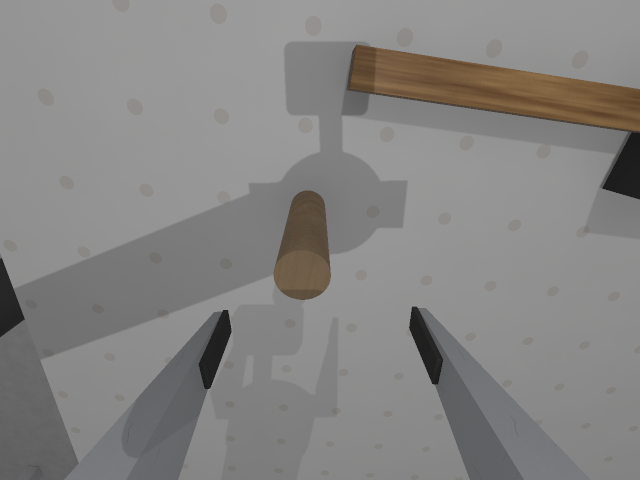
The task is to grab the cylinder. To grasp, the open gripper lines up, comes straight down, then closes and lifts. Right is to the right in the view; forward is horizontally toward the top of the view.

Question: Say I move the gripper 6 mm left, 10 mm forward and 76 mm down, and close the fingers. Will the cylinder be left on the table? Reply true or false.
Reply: false

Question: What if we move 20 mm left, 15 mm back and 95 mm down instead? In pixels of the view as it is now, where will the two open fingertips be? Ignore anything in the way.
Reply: [239, 244] and [335, 243]

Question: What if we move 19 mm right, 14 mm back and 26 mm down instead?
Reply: [290, 306] and [431, 304]

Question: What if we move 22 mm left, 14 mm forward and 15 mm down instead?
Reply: [178, 264] and [346, 261]

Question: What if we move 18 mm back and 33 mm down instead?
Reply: [253, 304] and [385, 302]

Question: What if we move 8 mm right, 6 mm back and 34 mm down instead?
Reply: [268, 283] and [405, 280]

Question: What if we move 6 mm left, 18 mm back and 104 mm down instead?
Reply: [264, 242] and [356, 241]

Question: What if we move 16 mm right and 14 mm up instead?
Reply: [269, 349] and [472, 345]

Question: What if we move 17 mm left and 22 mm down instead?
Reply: [203, 286] and [354, 283]
